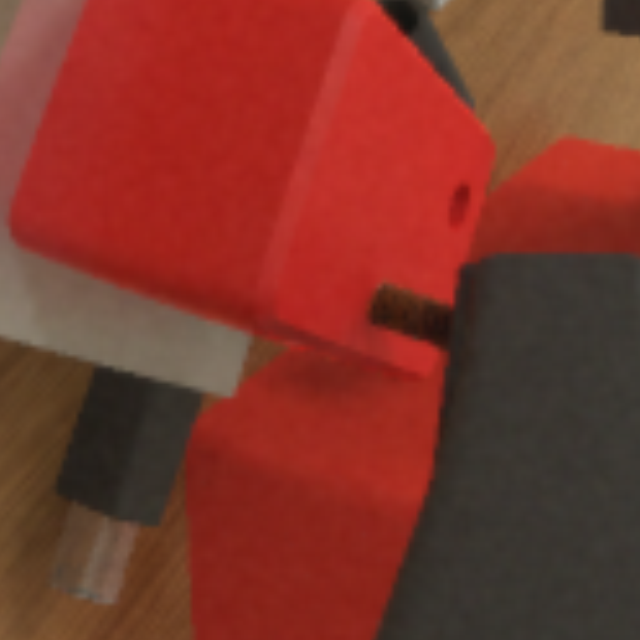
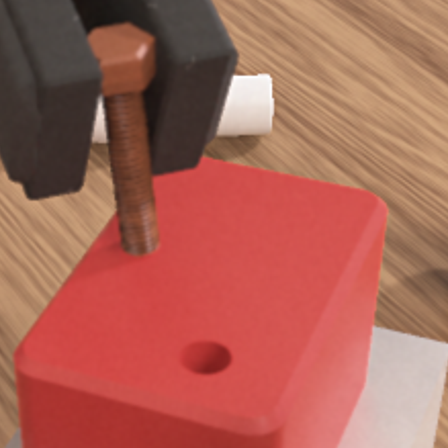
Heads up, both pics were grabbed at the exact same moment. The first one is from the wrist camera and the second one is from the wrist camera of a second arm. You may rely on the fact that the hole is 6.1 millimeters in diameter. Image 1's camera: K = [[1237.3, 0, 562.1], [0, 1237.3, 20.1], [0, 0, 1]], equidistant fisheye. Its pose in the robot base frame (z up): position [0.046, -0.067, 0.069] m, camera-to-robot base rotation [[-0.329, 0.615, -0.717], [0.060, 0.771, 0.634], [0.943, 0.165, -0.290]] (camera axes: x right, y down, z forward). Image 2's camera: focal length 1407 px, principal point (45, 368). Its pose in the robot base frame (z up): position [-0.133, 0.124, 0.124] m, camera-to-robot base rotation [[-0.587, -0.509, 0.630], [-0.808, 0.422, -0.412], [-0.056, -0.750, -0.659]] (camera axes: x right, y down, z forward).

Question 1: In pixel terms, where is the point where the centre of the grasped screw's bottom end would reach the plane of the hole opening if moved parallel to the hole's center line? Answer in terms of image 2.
(140, 247)
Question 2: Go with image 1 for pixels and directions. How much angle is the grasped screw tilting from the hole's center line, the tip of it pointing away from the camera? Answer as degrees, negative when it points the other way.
-3
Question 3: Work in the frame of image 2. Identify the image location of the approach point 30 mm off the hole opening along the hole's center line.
(211, 131)
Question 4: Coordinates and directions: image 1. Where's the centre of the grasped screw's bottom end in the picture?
(377, 302)
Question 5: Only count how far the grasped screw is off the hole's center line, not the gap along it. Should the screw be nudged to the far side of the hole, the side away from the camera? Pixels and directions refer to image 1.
Yes
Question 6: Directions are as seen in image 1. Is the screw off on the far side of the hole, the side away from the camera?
No
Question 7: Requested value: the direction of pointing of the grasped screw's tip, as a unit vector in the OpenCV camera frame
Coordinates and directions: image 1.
[-0.93, -0.25, 0.25]
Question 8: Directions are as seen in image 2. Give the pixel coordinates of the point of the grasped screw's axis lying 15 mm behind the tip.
(128, 146)
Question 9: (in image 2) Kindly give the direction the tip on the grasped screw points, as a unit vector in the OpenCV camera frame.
[0.14, 0.72, 0.68]
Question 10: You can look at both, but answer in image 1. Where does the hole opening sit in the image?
(459, 206)
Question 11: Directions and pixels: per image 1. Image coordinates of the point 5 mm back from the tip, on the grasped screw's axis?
(420, 317)
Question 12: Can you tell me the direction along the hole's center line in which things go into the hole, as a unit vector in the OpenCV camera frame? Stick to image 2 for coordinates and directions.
[0.06, 0.75, 0.66]
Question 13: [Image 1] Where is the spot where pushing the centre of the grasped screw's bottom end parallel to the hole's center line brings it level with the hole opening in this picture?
(374, 301)
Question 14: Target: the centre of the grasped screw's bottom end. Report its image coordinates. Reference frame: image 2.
(140, 245)
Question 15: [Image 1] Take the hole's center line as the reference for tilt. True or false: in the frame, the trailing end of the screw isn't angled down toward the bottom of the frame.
False
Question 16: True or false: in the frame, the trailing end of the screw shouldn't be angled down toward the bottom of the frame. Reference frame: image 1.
True
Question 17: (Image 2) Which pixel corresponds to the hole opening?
(205, 357)
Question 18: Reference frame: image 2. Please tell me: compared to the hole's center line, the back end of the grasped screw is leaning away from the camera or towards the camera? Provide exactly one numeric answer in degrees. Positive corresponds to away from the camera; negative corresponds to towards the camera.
-2
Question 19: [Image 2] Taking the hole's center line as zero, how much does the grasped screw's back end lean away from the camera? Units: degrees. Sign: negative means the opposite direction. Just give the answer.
-2
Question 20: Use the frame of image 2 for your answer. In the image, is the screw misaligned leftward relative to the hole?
Yes
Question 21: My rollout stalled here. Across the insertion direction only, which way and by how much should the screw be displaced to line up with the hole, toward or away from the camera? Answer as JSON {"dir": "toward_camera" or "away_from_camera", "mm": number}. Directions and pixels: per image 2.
{"dir": "toward_camera", "mm": 21}
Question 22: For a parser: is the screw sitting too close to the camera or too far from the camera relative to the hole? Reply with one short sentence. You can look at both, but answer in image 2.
It is too far from the camera.
